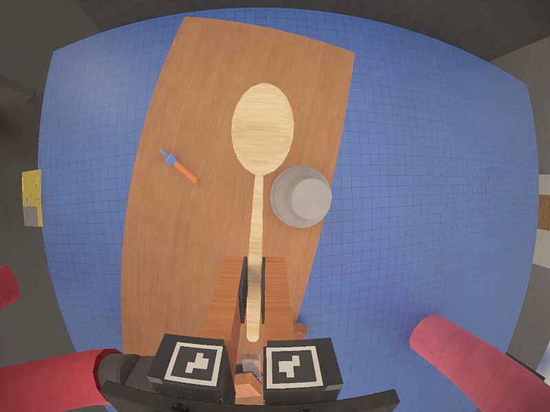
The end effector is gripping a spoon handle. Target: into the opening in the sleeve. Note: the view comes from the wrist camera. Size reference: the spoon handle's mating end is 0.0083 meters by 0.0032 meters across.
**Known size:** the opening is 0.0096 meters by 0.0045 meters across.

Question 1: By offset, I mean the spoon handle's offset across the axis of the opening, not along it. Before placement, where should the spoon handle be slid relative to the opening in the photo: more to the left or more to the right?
It should be slid more to the left.
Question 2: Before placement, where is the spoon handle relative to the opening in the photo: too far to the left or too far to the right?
It's too far to the right.
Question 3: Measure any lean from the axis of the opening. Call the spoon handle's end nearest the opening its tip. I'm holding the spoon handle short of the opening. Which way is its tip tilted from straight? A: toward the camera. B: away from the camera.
B
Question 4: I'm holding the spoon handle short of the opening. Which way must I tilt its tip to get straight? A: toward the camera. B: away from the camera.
A
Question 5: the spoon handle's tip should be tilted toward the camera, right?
yes
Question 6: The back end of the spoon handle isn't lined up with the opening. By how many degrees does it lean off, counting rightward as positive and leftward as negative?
+3°
